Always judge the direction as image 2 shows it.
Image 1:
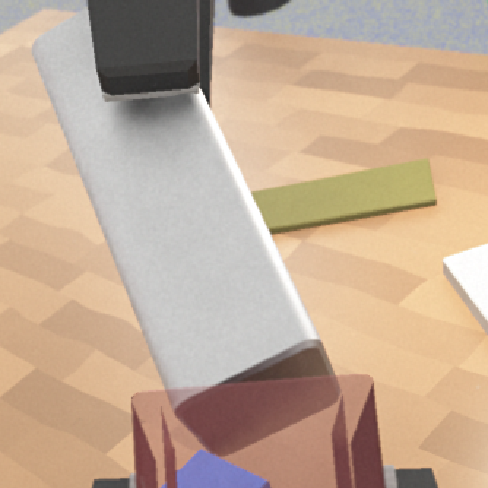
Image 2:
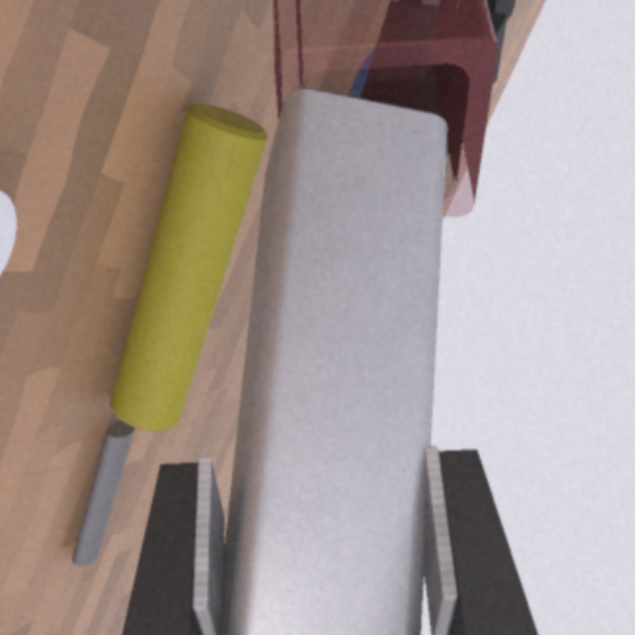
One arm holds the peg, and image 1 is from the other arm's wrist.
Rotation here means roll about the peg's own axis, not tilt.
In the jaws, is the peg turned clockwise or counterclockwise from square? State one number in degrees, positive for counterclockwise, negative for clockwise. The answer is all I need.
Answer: -13
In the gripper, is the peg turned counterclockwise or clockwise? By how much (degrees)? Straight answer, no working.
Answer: 13 deg clockwise
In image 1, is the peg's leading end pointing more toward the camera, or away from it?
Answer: toward
